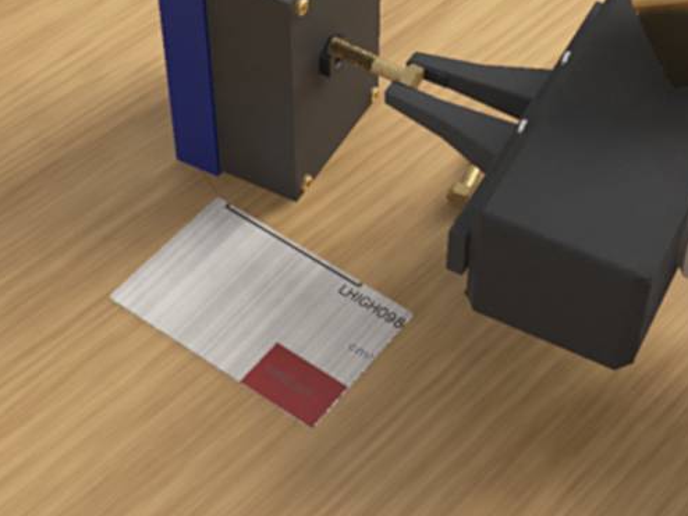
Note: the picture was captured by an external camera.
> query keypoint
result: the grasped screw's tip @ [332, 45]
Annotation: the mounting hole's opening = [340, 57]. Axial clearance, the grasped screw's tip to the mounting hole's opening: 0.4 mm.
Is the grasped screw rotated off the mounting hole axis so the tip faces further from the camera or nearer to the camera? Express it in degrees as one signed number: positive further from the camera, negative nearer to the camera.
-3
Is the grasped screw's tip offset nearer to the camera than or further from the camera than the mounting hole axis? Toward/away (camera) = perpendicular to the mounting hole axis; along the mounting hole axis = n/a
Nearer
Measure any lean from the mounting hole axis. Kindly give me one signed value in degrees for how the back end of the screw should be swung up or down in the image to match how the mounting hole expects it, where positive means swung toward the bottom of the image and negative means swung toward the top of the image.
-3°
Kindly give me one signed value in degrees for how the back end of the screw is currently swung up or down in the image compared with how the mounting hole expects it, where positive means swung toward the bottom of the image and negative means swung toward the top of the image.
+3°
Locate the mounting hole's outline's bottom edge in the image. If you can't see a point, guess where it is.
[336, 66]
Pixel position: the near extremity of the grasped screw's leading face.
[329, 44]
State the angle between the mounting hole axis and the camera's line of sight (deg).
69°
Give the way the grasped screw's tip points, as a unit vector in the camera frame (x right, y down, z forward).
[-0.90, -0.39, 0.20]
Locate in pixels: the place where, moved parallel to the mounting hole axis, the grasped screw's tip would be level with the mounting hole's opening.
[331, 44]
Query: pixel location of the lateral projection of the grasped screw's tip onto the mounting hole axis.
[340, 57]
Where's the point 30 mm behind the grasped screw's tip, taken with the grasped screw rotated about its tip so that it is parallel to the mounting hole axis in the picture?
[411, 75]
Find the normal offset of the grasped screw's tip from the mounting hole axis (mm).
12.6 mm
